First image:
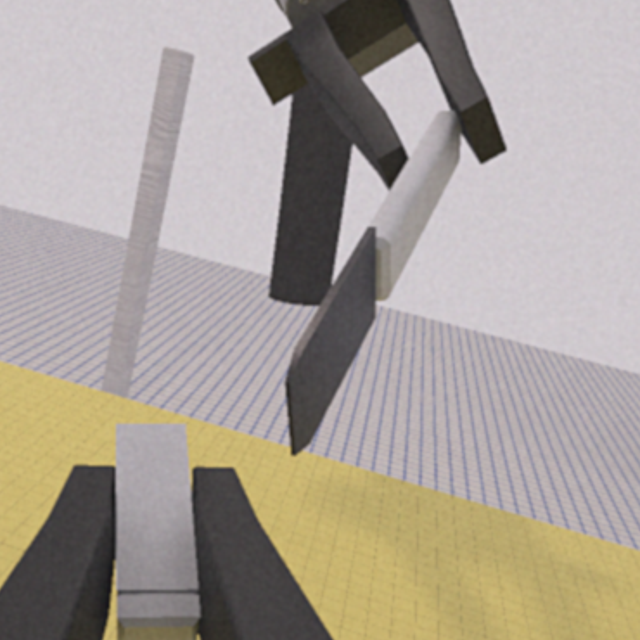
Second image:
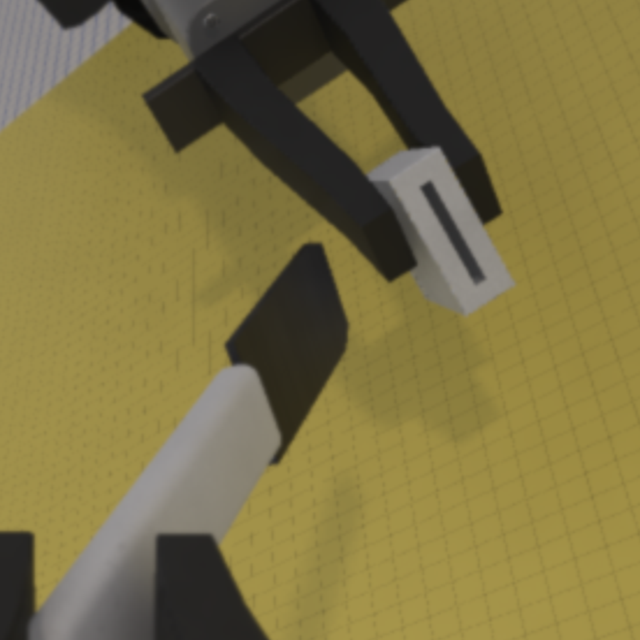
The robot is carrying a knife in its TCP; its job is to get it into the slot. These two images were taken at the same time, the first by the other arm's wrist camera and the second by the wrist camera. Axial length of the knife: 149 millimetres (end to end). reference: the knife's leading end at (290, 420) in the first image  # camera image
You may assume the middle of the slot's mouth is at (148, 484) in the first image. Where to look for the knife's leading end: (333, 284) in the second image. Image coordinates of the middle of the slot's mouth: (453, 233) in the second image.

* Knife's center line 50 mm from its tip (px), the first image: (358, 299)
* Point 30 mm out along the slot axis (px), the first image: (144, 385)
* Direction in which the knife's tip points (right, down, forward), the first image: [-0.43, 0.66, -0.62]
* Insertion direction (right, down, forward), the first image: [0.05, 0.77, -0.63]
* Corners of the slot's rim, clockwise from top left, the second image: (419, 187), (430, 179), (486, 278), (475, 286)
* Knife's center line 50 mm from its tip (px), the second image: (271, 377)
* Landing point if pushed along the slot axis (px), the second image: (326, 280)
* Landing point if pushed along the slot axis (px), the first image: (297, 461)
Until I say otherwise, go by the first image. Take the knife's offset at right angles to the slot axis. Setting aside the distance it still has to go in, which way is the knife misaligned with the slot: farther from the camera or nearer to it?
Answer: Nearer
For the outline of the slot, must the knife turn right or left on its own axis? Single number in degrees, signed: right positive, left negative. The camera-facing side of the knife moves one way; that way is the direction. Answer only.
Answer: +14
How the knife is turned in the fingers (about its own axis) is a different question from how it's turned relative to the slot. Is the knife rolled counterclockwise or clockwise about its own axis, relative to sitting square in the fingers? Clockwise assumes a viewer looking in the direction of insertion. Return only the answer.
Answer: Counterclockwise
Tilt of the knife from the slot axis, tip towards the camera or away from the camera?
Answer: Towards
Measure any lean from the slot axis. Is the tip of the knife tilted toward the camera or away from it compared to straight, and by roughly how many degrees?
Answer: Toward the camera, 7°
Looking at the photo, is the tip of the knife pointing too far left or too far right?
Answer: It's pointing too far left.
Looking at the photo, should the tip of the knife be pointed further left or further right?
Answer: It should be pointed further right.
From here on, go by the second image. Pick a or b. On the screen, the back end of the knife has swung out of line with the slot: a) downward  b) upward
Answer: a
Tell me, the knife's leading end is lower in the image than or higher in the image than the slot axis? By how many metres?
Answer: Lower, 0.0111 m
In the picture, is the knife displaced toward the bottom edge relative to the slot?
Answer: Yes
